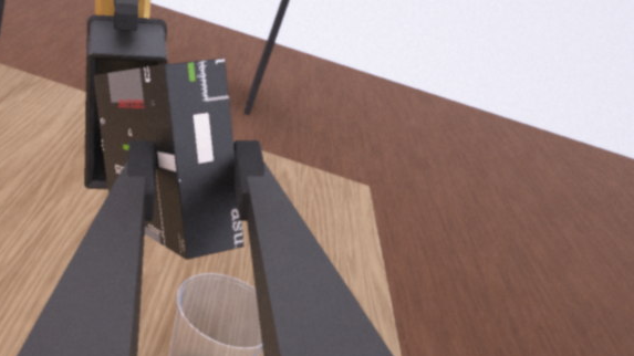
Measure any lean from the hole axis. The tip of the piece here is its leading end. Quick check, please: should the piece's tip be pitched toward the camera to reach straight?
Yes
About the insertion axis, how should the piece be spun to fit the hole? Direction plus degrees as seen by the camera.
CW 6°
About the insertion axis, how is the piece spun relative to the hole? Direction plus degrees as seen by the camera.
CCW 6°
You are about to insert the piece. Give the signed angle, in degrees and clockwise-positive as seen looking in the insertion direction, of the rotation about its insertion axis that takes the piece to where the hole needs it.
+6°
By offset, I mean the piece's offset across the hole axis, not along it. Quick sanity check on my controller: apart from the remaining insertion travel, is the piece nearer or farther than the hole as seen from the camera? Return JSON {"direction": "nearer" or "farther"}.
{"direction": "nearer"}
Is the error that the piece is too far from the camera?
No
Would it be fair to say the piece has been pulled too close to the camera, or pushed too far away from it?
pulled
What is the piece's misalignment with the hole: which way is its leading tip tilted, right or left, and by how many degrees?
Left, 17 degrees
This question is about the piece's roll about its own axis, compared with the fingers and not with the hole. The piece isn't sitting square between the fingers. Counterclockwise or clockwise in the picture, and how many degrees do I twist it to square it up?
Clockwise, 7°
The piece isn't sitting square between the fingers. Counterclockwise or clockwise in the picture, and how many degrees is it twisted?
Counterclockwise, 7°
